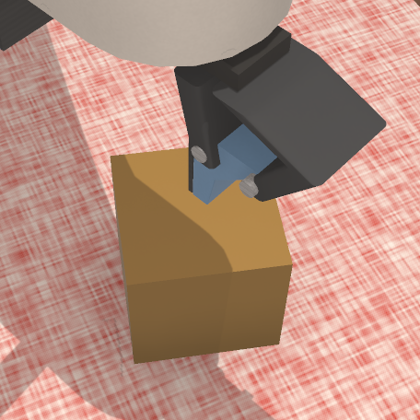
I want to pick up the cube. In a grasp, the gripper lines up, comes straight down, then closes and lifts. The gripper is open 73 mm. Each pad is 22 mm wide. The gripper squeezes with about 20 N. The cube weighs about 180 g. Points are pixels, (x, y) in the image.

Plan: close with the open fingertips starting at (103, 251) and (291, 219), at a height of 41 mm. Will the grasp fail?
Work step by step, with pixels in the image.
Way in: clear.
The fingers overlap it by 17 mm from their tips.
Width at the pads: 58 mm
Once gripped, the pads press on it head-on.
Weight: about 180 g
Center of mass: (196, 252), 1 mm horizontally from the middle of where it's gripped
The pads can hold that.
Answer: No
